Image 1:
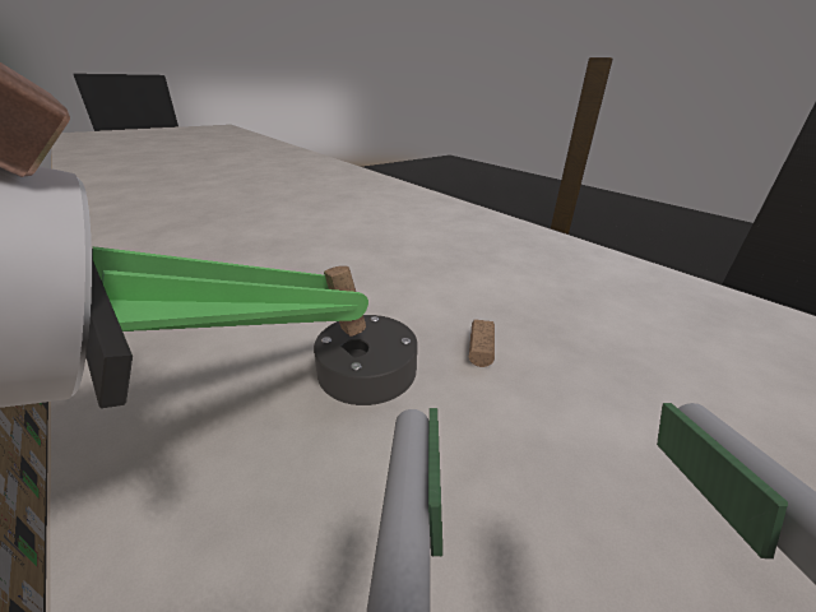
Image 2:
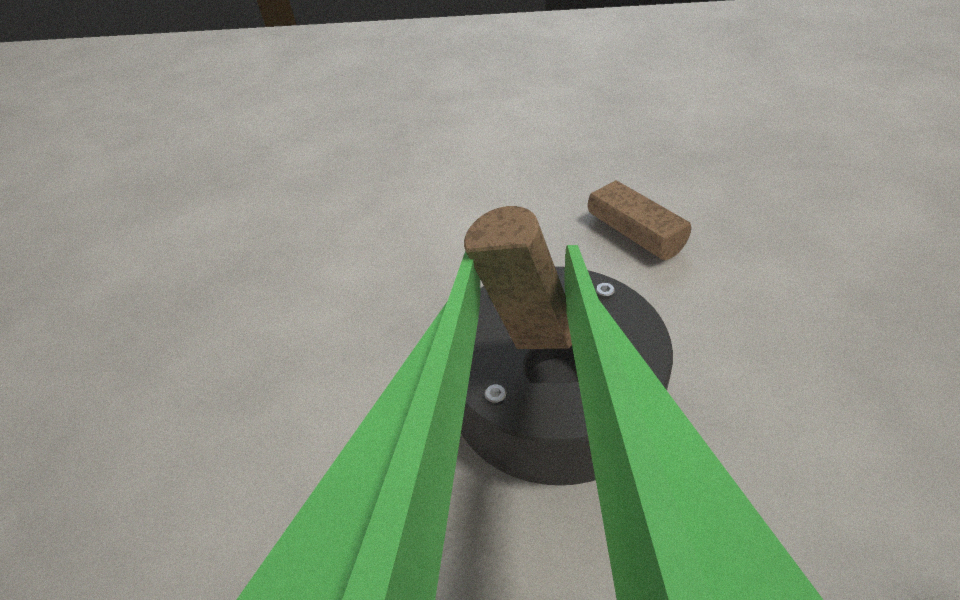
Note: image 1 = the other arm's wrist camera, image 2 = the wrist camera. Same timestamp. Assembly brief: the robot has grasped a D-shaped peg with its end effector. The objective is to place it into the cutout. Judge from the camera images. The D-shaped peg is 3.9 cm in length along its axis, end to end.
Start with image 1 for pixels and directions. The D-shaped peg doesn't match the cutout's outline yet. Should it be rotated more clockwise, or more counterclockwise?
It should be rotated more counterclockwise.
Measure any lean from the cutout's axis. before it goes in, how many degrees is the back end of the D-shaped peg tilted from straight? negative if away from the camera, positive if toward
-10°
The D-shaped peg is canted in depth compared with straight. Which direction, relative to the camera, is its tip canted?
Toward the camera
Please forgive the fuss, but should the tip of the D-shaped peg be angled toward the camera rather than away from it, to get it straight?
No
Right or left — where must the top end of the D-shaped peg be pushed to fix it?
It must be pushed to the right.
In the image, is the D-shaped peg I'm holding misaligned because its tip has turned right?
Yes
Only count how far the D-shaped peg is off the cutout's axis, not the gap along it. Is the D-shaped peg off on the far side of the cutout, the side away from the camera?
Yes
